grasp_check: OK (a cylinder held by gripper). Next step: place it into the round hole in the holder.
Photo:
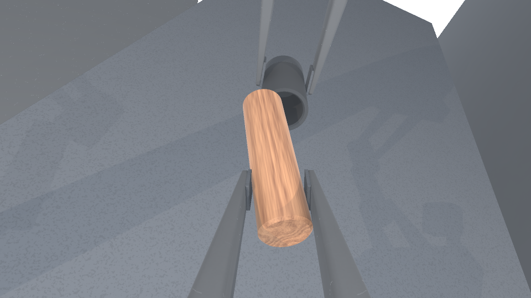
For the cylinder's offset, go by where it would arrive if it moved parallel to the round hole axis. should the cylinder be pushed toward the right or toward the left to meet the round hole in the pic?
toward the right
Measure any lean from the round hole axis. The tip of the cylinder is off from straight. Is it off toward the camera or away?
toward
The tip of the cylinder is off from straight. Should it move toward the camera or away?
away
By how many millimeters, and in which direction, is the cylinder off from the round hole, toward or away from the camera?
5.9 mm toward the camera
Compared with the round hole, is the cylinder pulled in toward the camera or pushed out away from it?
Pulled in
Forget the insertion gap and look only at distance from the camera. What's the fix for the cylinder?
Move it away from the camera.
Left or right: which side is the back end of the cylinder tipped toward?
Right
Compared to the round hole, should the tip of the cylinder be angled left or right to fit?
Right.
